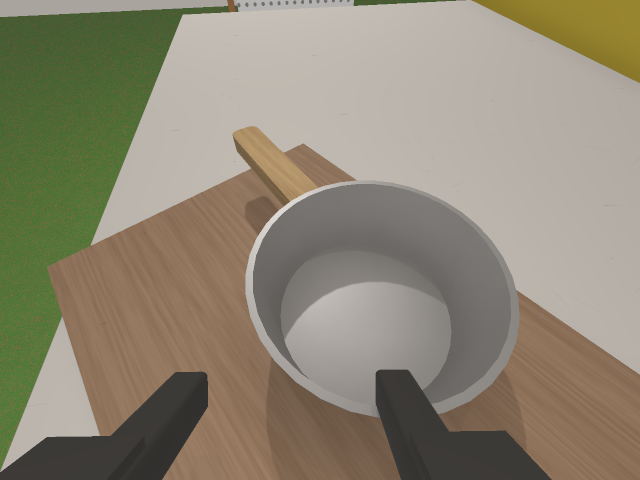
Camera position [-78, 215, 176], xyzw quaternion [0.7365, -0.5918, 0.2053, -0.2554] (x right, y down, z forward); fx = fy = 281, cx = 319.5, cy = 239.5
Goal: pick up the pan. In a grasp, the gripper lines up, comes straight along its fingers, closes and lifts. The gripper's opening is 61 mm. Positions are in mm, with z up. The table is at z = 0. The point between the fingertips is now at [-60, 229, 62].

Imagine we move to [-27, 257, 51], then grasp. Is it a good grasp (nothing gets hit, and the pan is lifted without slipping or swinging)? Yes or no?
No
